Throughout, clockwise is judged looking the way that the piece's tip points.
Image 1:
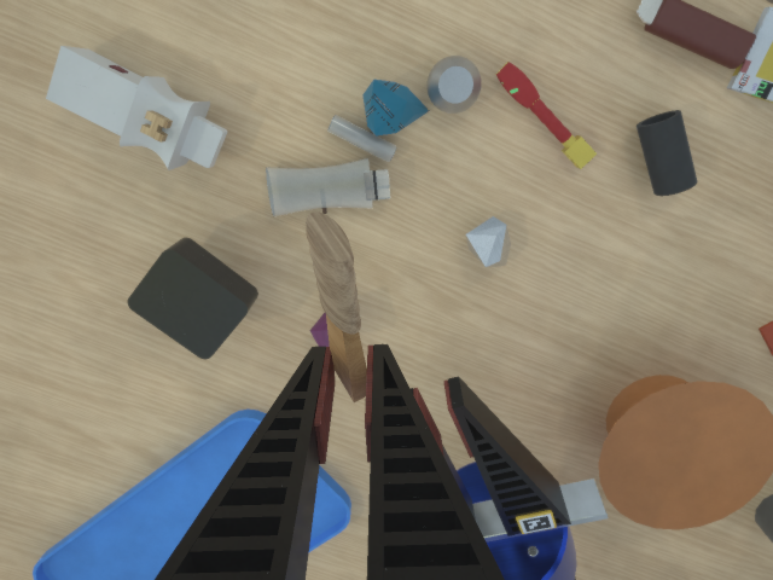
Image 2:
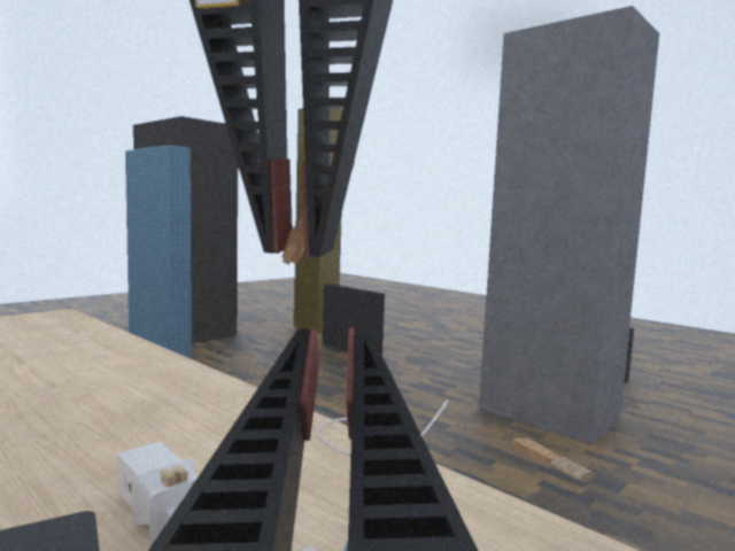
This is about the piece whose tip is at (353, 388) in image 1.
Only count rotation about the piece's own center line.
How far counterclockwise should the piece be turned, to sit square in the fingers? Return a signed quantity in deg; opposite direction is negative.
-29
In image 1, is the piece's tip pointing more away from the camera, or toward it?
away
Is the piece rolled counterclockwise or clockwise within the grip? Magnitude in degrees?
29 deg counterclockwise
